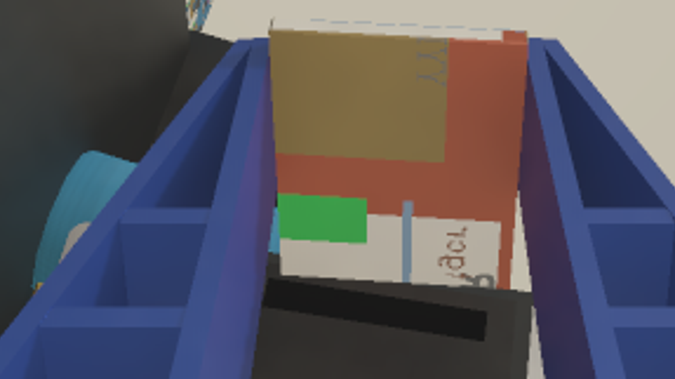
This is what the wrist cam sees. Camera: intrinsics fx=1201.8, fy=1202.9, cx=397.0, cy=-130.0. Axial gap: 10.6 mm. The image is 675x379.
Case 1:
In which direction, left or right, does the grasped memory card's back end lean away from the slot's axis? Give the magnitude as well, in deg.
right, 1 degree

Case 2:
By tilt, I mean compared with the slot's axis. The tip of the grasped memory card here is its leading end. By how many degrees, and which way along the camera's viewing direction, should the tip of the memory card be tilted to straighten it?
22° away from the camera

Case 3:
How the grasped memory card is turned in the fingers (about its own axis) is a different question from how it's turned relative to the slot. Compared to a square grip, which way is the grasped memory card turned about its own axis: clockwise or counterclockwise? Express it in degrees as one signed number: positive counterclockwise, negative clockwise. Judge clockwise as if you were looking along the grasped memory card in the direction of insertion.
-4

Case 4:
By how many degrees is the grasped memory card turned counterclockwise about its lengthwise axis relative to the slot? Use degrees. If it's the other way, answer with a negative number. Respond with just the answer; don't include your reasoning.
5

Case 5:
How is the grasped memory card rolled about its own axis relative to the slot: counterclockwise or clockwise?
counterclockwise

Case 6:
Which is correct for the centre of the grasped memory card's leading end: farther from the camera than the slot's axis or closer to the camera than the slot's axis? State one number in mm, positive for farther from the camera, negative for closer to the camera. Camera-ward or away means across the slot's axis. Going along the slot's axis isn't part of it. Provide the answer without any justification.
0
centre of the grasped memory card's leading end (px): (395, 275)
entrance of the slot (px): (374, 309)
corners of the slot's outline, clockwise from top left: (268, 277), (487, 311), (484, 341), (261, 306)
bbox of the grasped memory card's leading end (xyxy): [281, 260, 509, 290]
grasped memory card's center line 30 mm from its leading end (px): (398, 47)
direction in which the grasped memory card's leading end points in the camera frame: [-0.01, 0.87, 0.48]
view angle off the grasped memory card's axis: 42 degrees
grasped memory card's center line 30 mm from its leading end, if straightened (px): (395, 146)
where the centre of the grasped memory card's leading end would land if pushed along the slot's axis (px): (395, 310)
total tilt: 22 degrees
